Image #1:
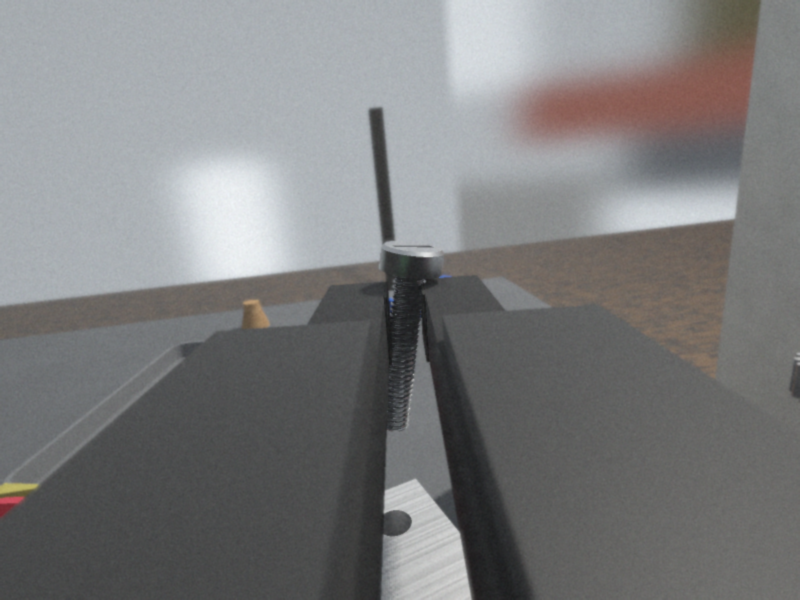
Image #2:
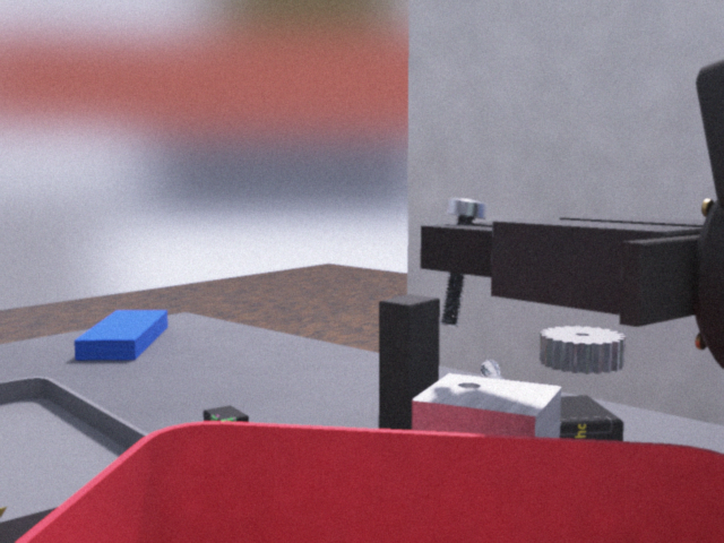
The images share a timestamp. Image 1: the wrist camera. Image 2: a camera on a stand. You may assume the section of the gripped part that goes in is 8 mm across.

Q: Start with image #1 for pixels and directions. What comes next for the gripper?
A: Tilt the gripped part's back end 11 deg left, pivoting on its tip. Move the gripped part 2.7 mm left and 12.4 mm to the near side. Then guide it straight in.
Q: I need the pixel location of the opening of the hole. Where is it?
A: (394, 522)
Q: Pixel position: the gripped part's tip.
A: (393, 424)
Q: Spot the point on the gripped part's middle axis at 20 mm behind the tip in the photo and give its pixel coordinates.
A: (401, 355)
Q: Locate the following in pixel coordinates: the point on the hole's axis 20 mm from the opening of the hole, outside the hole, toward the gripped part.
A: (386, 455)
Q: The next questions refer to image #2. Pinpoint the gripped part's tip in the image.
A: (449, 325)
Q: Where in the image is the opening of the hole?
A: (469, 385)
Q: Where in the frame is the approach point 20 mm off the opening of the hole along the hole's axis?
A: (470, 333)
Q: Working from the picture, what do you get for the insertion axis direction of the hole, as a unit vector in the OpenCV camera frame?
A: [0.00, 0.99, 0.14]
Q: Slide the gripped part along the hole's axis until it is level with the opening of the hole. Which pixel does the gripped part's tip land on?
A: (448, 377)
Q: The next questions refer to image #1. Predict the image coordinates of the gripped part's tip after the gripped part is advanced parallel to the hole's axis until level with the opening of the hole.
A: (400, 488)
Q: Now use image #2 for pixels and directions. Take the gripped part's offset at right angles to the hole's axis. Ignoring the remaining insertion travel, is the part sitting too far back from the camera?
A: Yes.
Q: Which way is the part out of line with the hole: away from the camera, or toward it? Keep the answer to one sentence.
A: It is out of line away from the camera.
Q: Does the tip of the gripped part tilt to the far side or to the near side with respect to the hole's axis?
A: Near side
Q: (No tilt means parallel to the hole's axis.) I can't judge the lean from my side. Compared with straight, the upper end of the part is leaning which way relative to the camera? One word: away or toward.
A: away
